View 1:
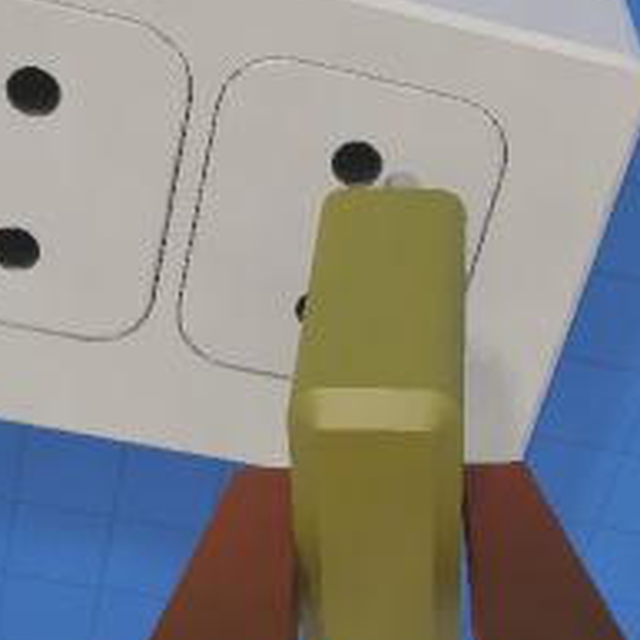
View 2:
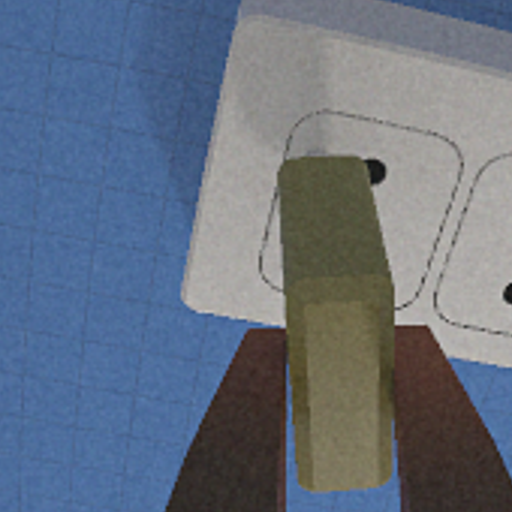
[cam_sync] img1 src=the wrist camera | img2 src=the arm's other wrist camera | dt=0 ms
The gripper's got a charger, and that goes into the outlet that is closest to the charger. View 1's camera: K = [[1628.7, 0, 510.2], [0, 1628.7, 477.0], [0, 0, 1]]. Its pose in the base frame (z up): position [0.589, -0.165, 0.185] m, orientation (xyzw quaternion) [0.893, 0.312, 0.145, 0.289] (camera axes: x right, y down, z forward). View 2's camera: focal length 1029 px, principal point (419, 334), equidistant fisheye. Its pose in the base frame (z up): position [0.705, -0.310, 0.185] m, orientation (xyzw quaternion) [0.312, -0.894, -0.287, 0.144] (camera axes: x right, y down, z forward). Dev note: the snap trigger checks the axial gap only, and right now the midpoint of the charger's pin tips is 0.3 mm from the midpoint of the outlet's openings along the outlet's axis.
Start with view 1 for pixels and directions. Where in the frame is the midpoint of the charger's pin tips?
(403, 263)
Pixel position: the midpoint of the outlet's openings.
(337, 240)
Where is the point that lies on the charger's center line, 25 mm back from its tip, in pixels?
(393, 389)
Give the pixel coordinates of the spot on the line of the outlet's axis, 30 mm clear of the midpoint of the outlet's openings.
(336, 391)
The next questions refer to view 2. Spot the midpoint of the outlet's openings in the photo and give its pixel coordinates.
(358, 217)
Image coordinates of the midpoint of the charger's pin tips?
(317, 204)
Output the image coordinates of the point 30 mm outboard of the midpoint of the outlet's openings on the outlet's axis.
(363, 313)
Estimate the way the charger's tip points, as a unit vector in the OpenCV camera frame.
[-0.14, -0.60, 0.79]
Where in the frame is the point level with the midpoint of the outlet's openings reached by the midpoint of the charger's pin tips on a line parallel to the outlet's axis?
(317, 204)
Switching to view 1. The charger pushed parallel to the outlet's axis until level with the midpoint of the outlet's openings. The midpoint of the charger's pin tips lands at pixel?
(403, 261)
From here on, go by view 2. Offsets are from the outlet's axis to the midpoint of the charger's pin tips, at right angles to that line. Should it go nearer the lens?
No
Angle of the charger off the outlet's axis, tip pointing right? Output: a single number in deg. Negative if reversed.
-4
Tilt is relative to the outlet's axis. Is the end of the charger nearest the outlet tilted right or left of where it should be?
left
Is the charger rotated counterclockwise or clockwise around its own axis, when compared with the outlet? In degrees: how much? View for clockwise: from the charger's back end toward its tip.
15° counterclockwise
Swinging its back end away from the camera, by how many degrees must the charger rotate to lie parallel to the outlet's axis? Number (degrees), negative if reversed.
0
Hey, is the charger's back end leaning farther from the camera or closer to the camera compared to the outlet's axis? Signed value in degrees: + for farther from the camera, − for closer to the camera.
0
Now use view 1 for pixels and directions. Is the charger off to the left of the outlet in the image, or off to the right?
It's off to the right.
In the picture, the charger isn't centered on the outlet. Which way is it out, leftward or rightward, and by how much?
Rightward, 7.3 mm
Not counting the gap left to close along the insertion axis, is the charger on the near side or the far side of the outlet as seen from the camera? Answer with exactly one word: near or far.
far
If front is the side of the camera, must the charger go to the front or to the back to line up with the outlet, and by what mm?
To the front, 2.9 mm.
